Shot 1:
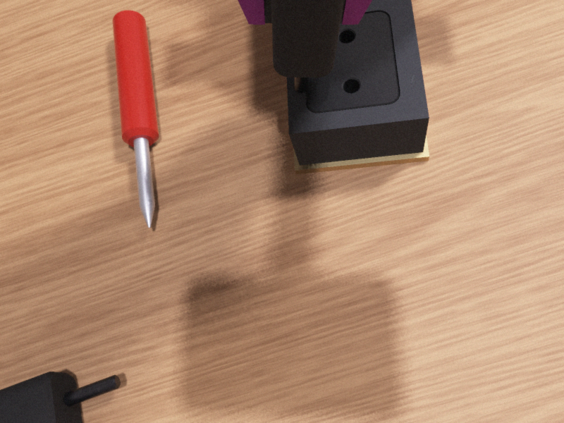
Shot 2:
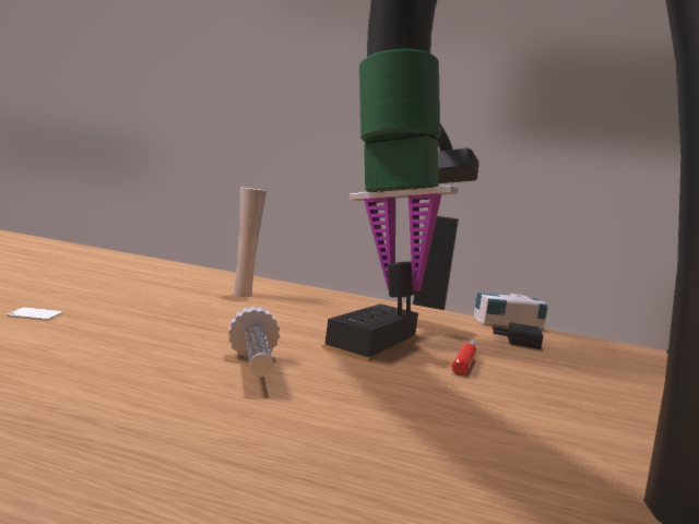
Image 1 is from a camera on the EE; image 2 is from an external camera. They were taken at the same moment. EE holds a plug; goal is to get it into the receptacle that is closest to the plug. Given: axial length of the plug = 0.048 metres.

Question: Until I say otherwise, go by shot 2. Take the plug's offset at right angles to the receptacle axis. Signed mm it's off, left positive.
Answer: -14 mm
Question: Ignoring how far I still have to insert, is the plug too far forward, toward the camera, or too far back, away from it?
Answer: It's too far forward.
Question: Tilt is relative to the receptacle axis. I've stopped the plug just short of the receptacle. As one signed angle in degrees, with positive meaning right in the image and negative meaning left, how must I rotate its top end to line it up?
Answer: 9°
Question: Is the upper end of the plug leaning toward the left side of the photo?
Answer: Yes
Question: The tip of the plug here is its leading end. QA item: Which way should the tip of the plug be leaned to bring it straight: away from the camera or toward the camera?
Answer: The tip should be leaned 4° away from the camera.
